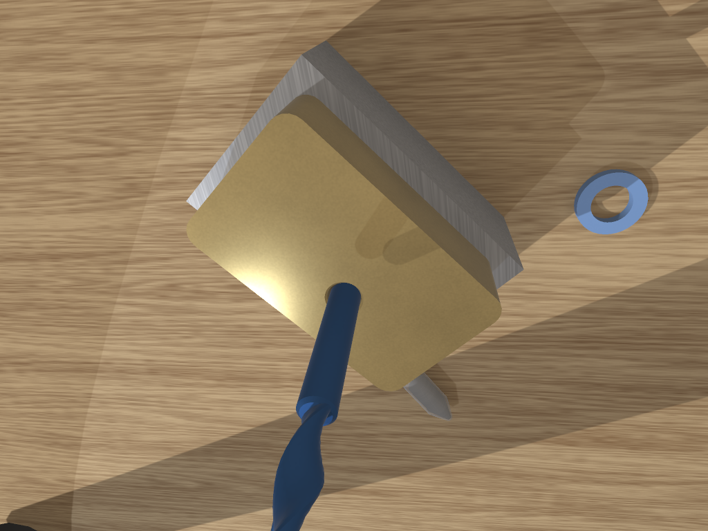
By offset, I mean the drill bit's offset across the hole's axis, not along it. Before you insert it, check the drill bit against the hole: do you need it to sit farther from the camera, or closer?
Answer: Farther

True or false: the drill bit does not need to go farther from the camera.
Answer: False
